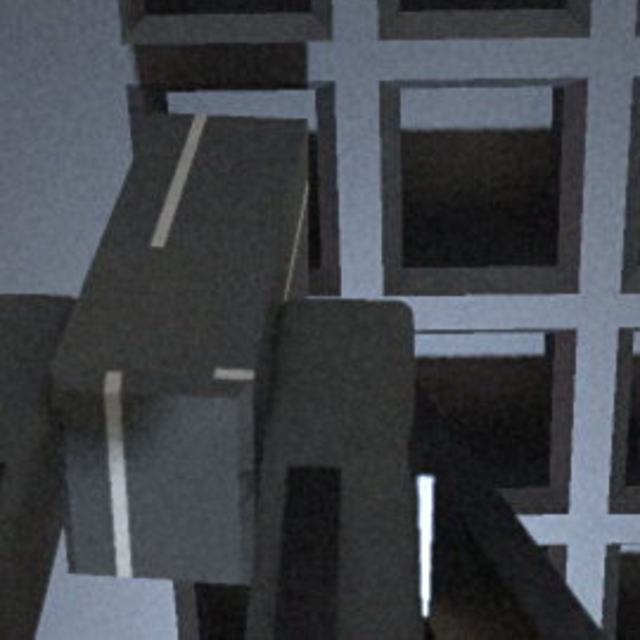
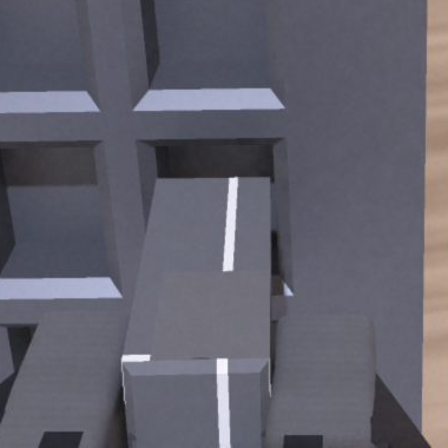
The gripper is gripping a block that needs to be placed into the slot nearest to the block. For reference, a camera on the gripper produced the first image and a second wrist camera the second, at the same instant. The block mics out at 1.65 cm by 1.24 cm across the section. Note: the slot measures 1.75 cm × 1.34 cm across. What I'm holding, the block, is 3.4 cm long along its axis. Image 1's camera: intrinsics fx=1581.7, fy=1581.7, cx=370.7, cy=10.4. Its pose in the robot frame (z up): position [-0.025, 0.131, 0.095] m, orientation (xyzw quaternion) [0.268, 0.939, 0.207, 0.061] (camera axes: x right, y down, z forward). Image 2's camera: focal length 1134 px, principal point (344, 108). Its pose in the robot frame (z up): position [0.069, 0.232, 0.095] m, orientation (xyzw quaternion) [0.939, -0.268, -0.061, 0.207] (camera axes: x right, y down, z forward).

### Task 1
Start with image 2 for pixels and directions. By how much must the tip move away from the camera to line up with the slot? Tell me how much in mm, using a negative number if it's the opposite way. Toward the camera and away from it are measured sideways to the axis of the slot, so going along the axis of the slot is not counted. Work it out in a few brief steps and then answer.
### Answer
Image 2: tip at (216, 238), slot at (217, 220)
Image 1: tip at (233, 199), slot at (237, 194)
Let g be the gap along the axis, d the offset away from image 2's camera, and s the offset to the right in image 2
s ≈ 0.3 mm
In image 2 it looks 2.1 mm out along the axis: 0.52 g + 0.86 d = 2.1
In image 1 it looks 0.5 mm out along the axis: 0.53 g - 0.85 d - 0.05 s = 0.5
Solving: g = 2.5 mm, d = 0.9 mm
Answer: -0.9
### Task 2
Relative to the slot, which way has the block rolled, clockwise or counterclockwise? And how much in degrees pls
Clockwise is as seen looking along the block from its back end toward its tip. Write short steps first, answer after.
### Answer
Across its tip, its midline runs from (168, 239) to (263, 237)
Matched to the slot, that would run from (168, 240) to (263, 236)
So it's rolled about 2° clockwise
Answer: clockwise, 2 deg
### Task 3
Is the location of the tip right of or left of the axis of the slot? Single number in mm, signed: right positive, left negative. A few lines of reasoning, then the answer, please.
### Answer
Tip at (216, 238), slot at (217, 220)
Gap along the axis ≈ 2.4 mm
Pushed straight in, it lands at (218, 227)
Its miss has a component of 2.7 px right
Scale that way ≈ 8.72 px/mm
Offset = 2.7 / 8.72 = 0.3 mm
Answer: +0.3
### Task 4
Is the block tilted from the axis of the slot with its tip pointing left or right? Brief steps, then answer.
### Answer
Tip at (216, 238)
30 mm back along its center line: (201, 413)
If it were straight, that would be at (180, 415)
The difference has a component of 20.4 px right
At about 11.23 px/mm, that's 20.4 / 11.23 = 1.8 mm
Its back end leans asin(1.8 / 30) = 3° that way, so its tip points left
Answer: left
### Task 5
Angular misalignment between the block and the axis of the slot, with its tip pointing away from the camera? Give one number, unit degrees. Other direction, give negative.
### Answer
+1
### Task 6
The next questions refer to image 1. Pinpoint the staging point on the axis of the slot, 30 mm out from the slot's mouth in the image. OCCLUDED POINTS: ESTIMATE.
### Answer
(200, 433)
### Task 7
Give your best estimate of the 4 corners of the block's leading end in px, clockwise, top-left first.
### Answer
(164, 116), (298, 122), (299, 278), (171, 271)
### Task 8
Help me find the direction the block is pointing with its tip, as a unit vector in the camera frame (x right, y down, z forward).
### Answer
[0.07, -0.42, 0.90]
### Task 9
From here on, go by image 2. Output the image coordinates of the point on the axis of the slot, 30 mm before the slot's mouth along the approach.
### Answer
(182, 388)
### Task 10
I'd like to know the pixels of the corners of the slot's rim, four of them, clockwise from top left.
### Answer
(152, 153), (271, 151), (278, 283), (165, 284)
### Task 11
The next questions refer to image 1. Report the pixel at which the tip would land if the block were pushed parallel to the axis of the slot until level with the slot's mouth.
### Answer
(235, 183)
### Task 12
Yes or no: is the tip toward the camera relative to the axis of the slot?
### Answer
yes
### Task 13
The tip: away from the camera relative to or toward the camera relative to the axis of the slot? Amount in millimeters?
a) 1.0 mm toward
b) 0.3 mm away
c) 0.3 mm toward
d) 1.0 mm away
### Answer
a
